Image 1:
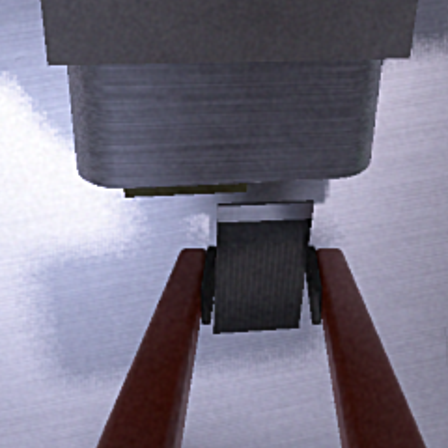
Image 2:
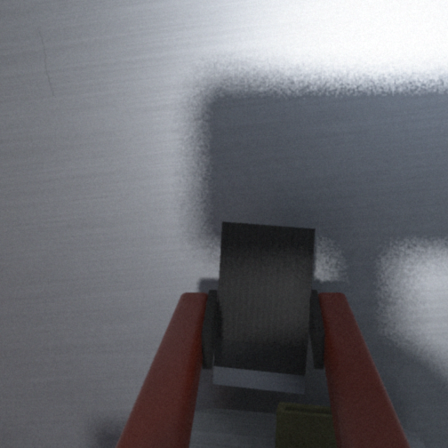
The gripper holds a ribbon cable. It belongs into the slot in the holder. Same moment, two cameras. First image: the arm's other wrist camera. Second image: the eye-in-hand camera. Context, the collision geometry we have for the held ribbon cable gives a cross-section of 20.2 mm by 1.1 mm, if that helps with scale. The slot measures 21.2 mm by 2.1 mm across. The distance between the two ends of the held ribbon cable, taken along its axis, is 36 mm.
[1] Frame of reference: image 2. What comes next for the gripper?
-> Swing the ribbon cable's back end 3° toward the camera, pivoting on its tip. Shift the ribbon cable 16.6 mm right and 0.7 mm toward the camera. Then guide it straight in.
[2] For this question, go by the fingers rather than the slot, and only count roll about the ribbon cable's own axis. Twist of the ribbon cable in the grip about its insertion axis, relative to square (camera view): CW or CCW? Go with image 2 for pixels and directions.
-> CW
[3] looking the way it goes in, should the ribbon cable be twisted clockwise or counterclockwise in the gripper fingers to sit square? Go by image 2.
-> counterclockwise
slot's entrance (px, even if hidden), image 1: (185, 188)
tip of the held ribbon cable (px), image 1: (266, 203)
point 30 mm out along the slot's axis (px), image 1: (187, 304)
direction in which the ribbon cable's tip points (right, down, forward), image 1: [0.06, -0.86, -0.50]
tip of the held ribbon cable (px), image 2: (258, 388)
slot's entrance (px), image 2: (333, 412)
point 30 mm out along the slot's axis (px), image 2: (340, 276)
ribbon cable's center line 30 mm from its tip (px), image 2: (266, 252)
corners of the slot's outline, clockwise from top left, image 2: (285, 405), (383, 414), (383, 419), (284, 409)
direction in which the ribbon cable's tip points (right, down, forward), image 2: [-0.06, 1.00, 0.07]
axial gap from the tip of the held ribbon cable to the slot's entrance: 4.1 mm
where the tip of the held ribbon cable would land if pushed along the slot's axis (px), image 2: (257, 406)
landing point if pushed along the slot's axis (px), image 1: (267, 186)
